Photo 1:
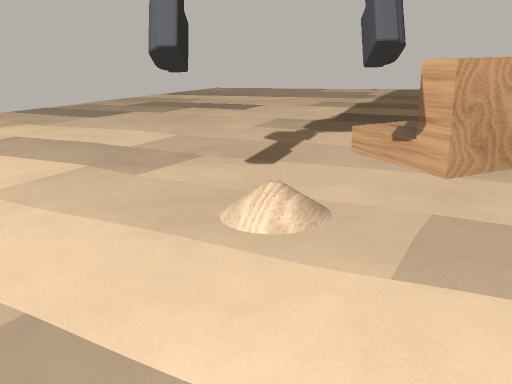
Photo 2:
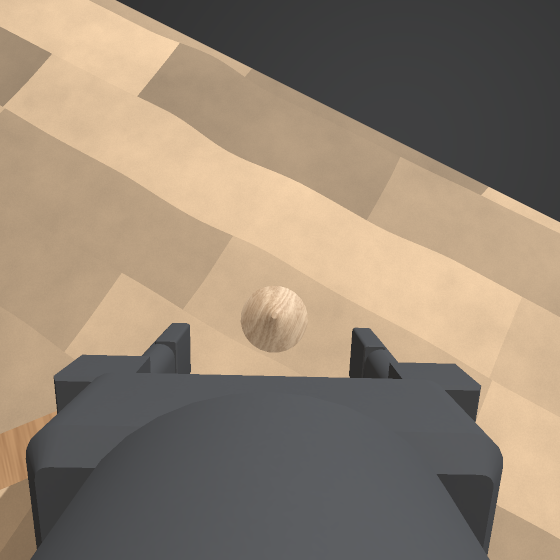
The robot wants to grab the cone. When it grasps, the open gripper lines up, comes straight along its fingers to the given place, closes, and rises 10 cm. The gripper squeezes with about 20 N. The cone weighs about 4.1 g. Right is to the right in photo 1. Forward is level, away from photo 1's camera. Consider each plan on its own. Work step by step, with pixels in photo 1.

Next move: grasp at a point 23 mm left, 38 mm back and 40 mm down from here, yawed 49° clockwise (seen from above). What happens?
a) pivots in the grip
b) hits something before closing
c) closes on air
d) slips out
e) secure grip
Open fingertips: (162, 164) and (291, 204)
Their height above the table: 18 mm
Way in: clear.
Between the pads: nothing. They close 9 mm to the side of it.
Answer: c

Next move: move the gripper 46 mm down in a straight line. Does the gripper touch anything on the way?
Path of the gripper's tip: (275, 57) to (277, 168)
Height above the table: 58 mm to 12 mm
Nothing is in the way.
Answer: No
